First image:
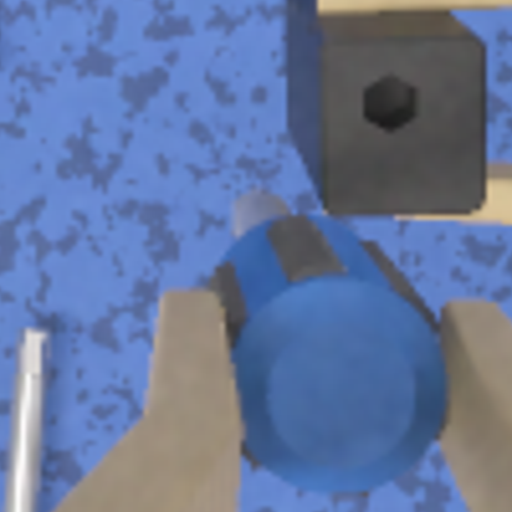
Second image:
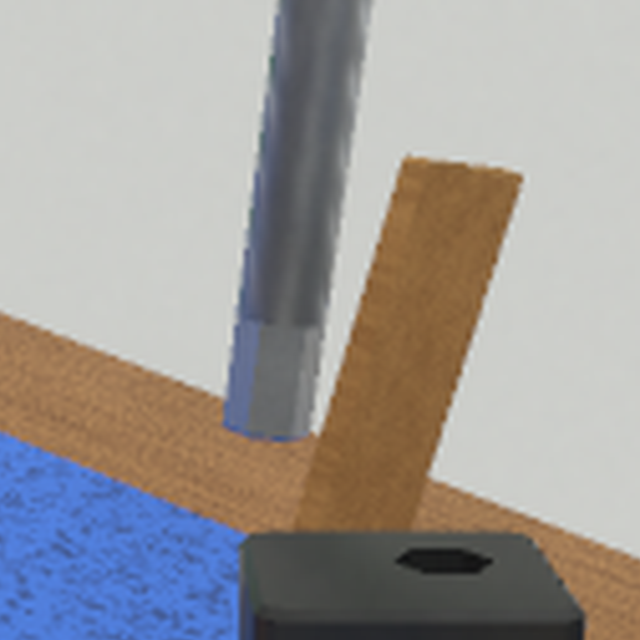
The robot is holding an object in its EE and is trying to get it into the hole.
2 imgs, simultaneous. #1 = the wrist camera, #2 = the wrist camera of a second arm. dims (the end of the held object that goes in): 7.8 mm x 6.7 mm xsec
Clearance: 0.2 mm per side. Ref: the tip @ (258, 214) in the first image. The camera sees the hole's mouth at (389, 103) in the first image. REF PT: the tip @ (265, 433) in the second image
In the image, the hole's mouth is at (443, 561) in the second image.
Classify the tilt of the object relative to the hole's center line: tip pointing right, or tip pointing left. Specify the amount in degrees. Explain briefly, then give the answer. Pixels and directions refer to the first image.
Tip at (258, 214)
50 mm back along its center line: (288, 278)
If it were straight, that would be at (294, 331)
The difference has a component of 7.2 px left
At about 9.31 px/mm, that's 7.2 / 9.31 = 0.8 mm
Its back end leans asin(0.8 / 50) = 1° that way, so its tip points right
Final answer: right, 1°

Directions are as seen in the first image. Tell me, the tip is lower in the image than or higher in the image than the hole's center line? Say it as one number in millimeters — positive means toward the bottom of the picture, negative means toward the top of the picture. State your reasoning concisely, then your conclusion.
Tip at (258, 214), hole at (389, 103)
Gap along the axis ≈ 6.2 mm
Pushed straight in, it lands at (255, 202)
Its miss has a component of 99.6 px toward the bottom of the picture
Scale that way ≈ 7.24 px/mm
Offset = 99.6 / 7.24 = 13.8 mm
Final answer: 13.8

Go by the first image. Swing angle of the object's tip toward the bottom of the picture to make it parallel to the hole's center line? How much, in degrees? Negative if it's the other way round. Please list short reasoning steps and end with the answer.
Tip at (258, 214)
50 mm back along its center line: (288, 278)
If it were straight, that would be at (294, 331)
The difference has a component of 51.5 px toward the top of the picture
At about 8.97 px/mm, that's 51.5 / 8.97 = 5.7 mm
Its back end leans asin(5.7 / 50) = 7° that way, so its tip points toward the bottom of the picture
Final answer: -7
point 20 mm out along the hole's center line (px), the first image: (412, 135)
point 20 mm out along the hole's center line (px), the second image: (456, 310)
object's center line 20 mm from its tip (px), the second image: (297, 202)
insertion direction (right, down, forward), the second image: [0.00, 0.96, 0.29]
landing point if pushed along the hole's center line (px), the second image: (264, 501)

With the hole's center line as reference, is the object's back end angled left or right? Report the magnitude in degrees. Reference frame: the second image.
right, 6°

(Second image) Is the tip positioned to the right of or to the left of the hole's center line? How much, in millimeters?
left, 15.1 mm

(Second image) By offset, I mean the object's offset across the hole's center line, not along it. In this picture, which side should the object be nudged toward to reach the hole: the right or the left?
It should be nudged toward the right.

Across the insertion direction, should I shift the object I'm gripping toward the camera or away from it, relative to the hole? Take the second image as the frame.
I should shift it toward the camera.
